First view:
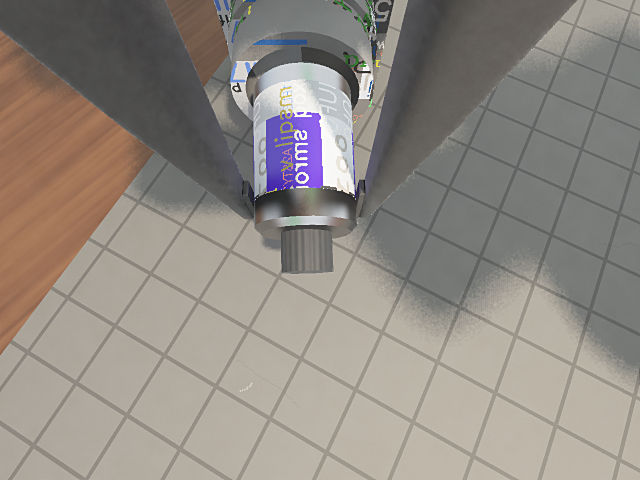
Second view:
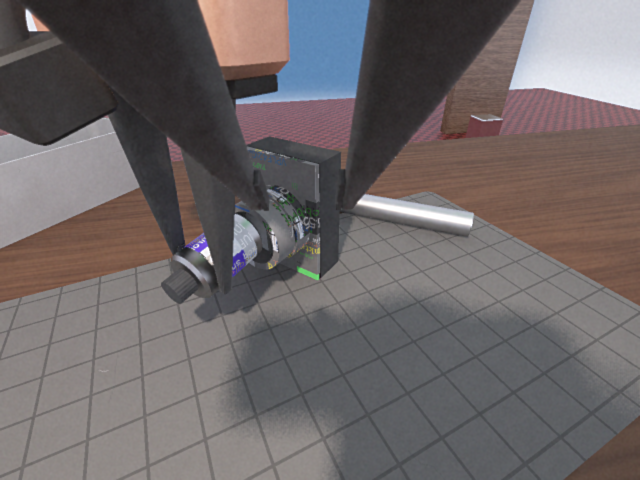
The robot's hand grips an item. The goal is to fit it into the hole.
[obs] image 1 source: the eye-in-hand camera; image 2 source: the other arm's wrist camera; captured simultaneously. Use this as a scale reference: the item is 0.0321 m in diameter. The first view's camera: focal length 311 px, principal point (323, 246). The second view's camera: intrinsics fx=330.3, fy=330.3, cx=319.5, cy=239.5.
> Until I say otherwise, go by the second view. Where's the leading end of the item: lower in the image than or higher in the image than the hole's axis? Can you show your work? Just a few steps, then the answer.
Leading end at (245, 232), hole at (251, 238)
Gap along the axis ≈ 4.0 mm
Pushed straight in, it lands at (249, 230)
Its miss has a component of 7.5 px up in the image
Scale that way ≈ 1.48 px/mm
Offset = 7.5 / 1.48 = 5.1 mm
=> Higher
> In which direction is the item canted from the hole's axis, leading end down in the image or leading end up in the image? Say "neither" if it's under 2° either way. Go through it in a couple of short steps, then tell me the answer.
Leading end at (245, 232)
50 mm back along its center line: (186, 281)
If it were straight, that would be at (181, 272)
The difference has a component of 9.5 px down in the image
At about 1.77 px/mm, that's 9.5 / 1.77 = 5.4 mm
Its rear end leans asin(5.4 / 50) = 6° that way, so its leading end points up in the image
=> Up
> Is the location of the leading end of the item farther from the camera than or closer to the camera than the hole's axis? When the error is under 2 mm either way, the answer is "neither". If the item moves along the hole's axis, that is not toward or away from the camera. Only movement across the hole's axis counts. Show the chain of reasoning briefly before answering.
The second view: leading end at (245, 232), hole at (251, 238)
The first view: leading end at (302, 91), hole at (303, 96)
Let g be the gap along the axis, d the offset away from the second view's camera, and s the offset downward in the second view
s ≈ -5.0 mm
In the second view it looks 0.9 mm out along the axis: 0.83 g + 0.55 d + 0.01 s = 0.9
In the first view it looks -0.3 mm across the axis (right is positive): -0.73 d + 0.68 s = -0.3
Solving: g = 4.0 mm, d = -4.2 mm
=> Closer
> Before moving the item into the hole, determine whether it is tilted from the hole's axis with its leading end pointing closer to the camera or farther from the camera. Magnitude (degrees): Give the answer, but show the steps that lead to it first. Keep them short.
If it were straight, the item would be seen about 57° from end-on
It's seen about 60° from end-on
Its rear end leans 60 - 57 = 3° farther from the camera, so its leading end points closer to the camera
=> Closer, 3°
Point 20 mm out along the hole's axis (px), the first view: (303, 145)
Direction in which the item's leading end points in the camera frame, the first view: [-0.03, -0.99, 0.14]
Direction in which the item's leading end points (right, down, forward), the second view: [0.54, -0.57, 0.62]
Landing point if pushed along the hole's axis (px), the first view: (302, 81)
